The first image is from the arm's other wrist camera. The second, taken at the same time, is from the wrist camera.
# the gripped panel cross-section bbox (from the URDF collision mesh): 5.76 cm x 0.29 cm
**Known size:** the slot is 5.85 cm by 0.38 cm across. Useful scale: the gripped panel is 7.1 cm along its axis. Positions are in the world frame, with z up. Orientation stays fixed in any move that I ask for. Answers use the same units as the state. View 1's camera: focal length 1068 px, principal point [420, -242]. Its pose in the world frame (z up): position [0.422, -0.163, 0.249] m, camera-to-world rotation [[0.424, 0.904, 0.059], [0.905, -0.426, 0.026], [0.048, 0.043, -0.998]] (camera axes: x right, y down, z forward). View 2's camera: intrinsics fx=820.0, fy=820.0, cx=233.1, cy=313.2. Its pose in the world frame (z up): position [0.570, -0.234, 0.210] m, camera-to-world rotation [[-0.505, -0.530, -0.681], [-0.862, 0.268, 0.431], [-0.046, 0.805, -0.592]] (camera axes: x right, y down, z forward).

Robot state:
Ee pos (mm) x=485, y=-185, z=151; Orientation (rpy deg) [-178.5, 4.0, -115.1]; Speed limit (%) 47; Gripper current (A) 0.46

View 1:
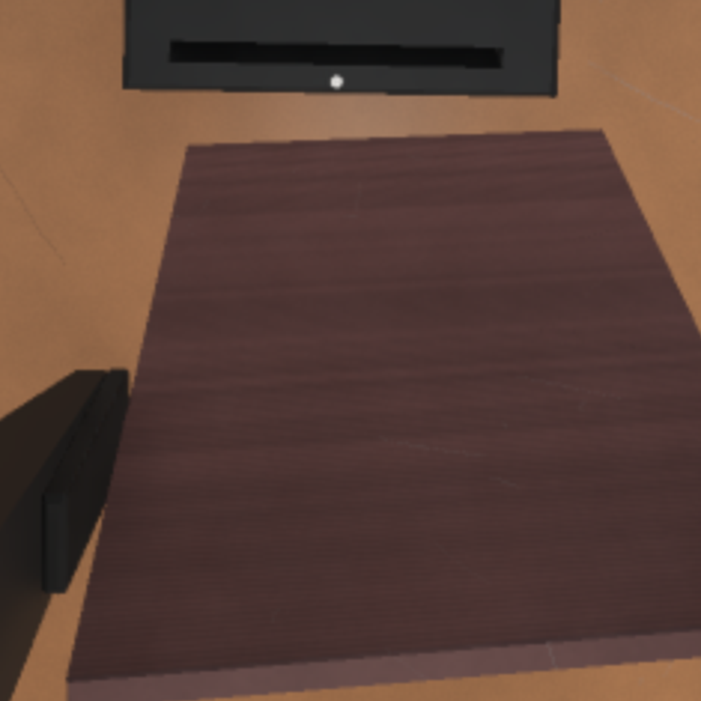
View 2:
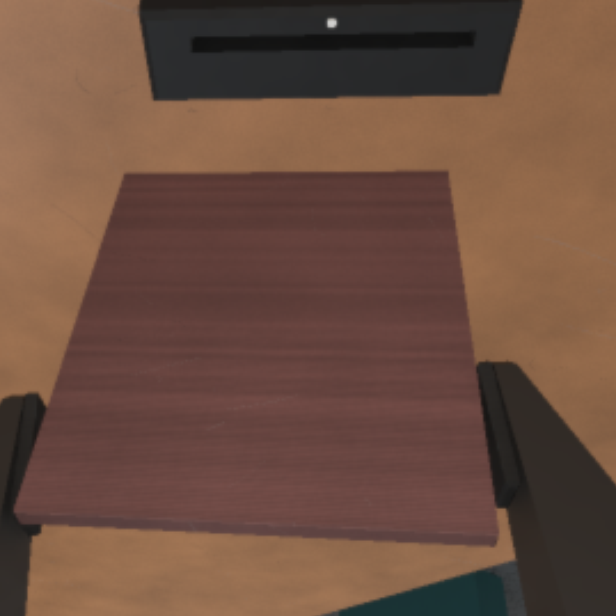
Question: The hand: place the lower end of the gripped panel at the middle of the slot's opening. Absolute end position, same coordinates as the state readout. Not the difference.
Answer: x=481, y=-194, z=112
